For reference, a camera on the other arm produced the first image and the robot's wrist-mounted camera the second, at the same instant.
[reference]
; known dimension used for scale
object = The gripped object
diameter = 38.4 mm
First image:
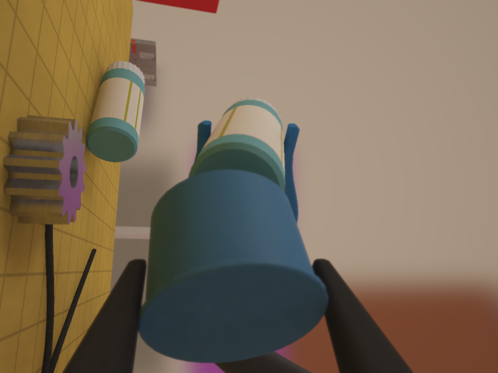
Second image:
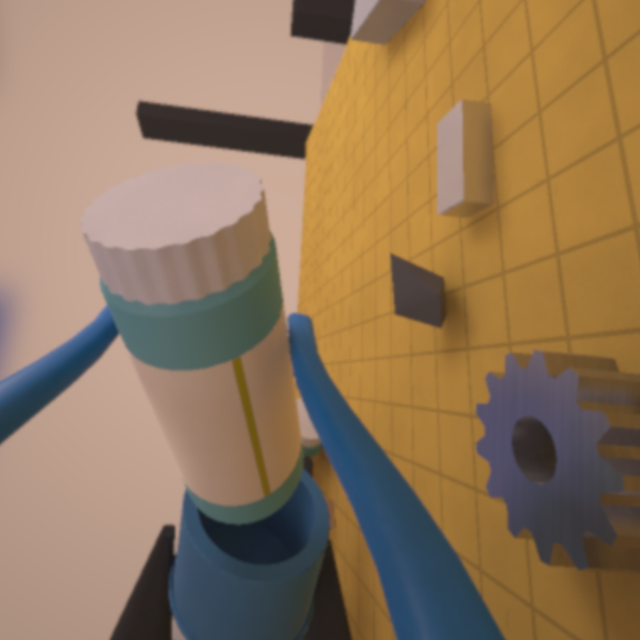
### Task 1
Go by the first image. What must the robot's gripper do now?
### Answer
Tilt the gripped object's back end 12 degrees left and 18 degrees toward the camera, pivoting on its leading end. Shift the gripped object 6.5 mm left. Then push it straight in.
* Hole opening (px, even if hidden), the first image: (222, 223)
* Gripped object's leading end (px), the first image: (235, 191)
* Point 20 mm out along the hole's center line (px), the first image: (217, 186)
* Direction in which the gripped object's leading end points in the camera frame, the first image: [-0.08, 0.43, -0.90]
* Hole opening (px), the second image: (257, 504)
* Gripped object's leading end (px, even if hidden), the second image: (244, 462)
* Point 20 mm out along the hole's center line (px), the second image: (266, 457)
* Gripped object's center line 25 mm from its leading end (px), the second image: (231, 414)
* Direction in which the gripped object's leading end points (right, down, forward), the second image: [0.13, 0.83, 0.55]
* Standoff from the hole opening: 15.9 mm
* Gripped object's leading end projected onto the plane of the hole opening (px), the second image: (238, 499)
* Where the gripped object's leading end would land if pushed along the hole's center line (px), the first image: (241, 221)
